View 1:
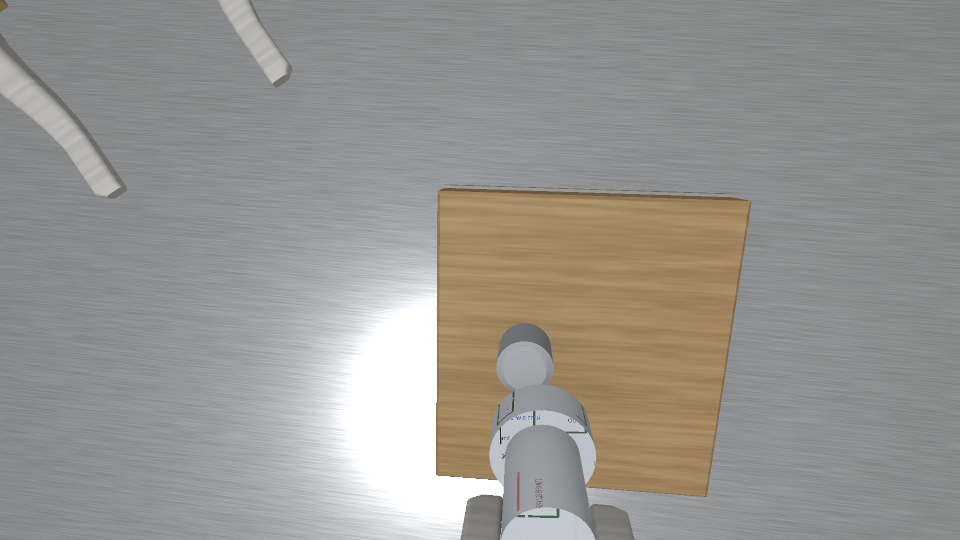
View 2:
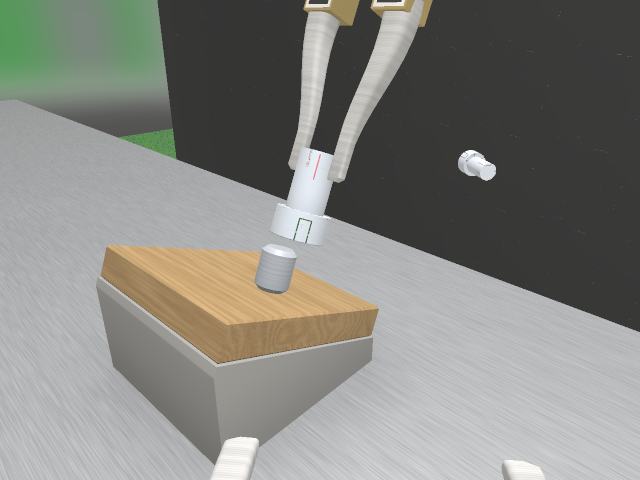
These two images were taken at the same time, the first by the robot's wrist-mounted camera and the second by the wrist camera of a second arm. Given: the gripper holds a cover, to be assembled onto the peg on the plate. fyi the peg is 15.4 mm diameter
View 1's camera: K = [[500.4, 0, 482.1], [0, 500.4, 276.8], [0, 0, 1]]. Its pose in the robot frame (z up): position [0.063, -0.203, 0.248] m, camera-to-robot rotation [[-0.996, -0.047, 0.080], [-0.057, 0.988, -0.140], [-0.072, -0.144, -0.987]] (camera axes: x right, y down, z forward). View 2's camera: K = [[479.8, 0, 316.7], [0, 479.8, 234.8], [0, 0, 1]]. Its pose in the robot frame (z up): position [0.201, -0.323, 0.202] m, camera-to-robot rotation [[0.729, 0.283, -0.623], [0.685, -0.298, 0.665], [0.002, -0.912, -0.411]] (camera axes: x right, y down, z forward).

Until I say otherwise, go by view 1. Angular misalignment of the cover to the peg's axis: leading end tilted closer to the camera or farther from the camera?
Closer
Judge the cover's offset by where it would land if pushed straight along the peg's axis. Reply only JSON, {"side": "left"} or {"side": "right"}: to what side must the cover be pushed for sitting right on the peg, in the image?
{"side": "left"}
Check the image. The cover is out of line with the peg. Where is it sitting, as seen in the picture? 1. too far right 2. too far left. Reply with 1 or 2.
1
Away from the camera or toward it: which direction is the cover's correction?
Toward the camera.
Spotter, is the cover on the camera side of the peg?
No
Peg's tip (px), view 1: [524, 371]
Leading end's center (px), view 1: [540, 427]
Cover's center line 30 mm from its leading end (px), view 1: [545, 507]
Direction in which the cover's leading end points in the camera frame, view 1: [0.08, -0.27, 0.96]
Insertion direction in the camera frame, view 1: [0.09, -0.23, 0.97]
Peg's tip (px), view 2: [280, 247]
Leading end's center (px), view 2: [296, 238]
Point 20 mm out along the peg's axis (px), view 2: [292, 203]
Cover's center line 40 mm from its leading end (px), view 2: [320, 153]
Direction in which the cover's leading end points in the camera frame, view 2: [-0.27, 0.96, 0.10]
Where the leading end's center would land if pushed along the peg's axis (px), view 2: [294, 246]
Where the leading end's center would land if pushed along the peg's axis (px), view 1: [540, 419]
